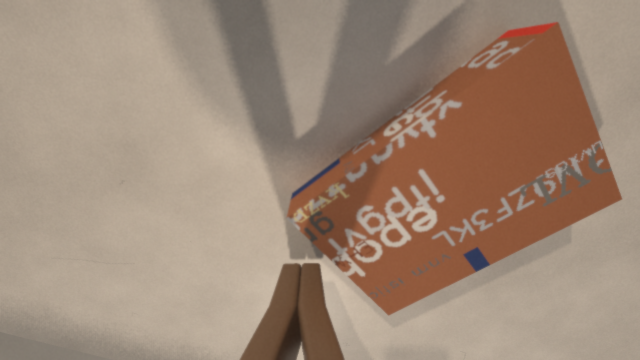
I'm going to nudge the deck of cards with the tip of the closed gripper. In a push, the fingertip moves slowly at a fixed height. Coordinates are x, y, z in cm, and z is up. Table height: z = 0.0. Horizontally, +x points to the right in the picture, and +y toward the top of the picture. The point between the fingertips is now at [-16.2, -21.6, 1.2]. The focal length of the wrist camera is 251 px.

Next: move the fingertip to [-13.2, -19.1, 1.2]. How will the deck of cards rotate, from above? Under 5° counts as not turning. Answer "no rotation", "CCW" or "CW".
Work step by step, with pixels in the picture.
The push goes from [303, 285] to [385, 235].
In the picture, it goes mostly right.
The center of mass is at [438, 195]. Projected to the push's height, it's at [443, 201].
The push's line passes through the center of mass.
Pushing right, through the center of mass, slides it with almost no turn.
Answer: no rotation

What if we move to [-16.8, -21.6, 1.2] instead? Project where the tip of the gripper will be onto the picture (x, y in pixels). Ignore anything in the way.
[289, 285]

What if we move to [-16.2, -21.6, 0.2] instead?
[304, 265]
